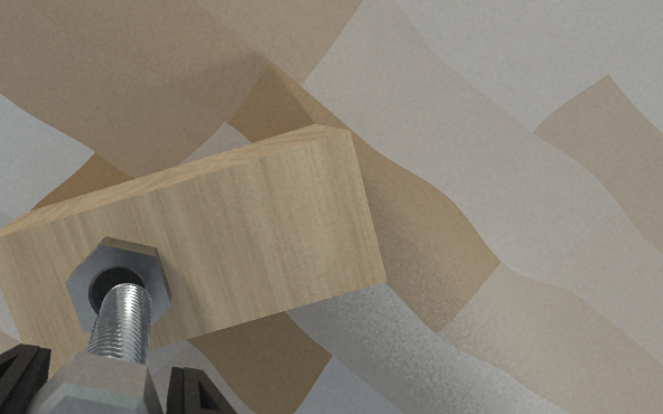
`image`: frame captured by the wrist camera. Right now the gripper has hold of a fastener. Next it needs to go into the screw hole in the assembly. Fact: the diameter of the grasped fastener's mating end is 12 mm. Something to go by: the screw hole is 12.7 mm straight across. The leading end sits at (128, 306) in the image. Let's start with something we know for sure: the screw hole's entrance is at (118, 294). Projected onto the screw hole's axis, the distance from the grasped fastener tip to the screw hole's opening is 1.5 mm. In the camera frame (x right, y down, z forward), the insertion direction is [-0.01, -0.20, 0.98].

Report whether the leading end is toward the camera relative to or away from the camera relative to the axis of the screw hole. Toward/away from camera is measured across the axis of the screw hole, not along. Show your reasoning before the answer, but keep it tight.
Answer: Leading end at (128, 306), screw hole at (118, 294)
Gap along the axis ≈ 1.5 mm
Pushed straight in, it lands at (128, 304)
Its miss has a component of 6.4 px away from the camera
Scale that way ≈ 4.05 px/mm
Offset = 6.4 / 4.05 = 1.6 mm
So: Away

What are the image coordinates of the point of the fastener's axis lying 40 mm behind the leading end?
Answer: (106, 389)

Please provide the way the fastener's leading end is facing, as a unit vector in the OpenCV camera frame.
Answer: [-0.01, -0.20, 0.98]

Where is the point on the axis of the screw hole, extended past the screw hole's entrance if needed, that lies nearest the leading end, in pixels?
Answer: (117, 296)
